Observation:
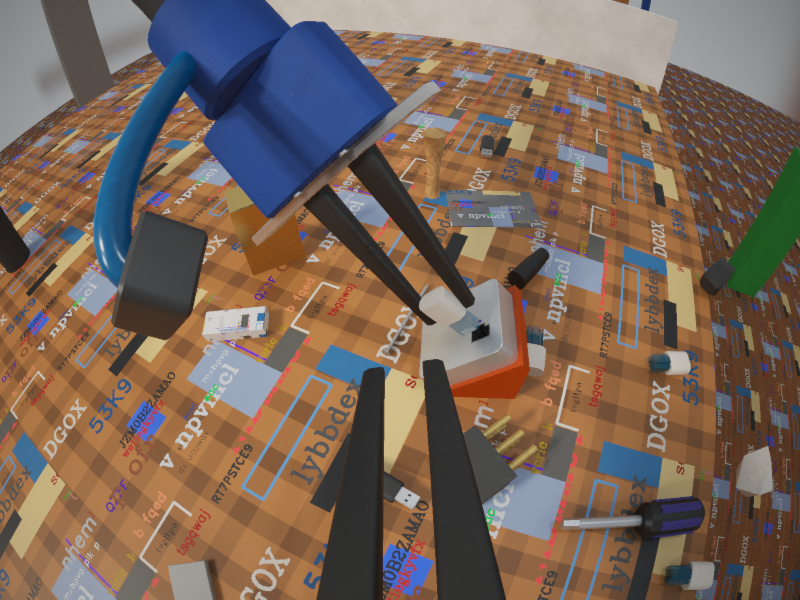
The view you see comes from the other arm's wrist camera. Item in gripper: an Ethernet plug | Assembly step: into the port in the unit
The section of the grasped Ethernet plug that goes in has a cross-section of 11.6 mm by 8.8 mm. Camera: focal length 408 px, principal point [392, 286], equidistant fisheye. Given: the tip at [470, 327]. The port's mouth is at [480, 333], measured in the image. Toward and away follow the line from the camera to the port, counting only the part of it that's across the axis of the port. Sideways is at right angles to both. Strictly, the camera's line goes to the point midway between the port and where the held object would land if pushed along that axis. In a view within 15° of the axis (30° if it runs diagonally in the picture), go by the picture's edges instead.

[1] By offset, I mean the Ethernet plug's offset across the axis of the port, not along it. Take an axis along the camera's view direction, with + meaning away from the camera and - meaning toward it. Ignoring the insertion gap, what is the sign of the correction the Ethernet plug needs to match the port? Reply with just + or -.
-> -
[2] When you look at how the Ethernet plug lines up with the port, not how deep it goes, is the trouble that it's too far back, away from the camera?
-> Yes
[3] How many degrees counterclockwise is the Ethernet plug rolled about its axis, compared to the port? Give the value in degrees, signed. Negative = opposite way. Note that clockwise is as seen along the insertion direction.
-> 2
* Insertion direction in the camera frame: [0.70, 0.51, 0.50]
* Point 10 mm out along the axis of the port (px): [470, 325]
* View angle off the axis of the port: 46 degrees
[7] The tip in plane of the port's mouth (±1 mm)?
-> No
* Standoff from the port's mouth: 0.66 cm
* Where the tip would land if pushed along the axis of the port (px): [477, 332]
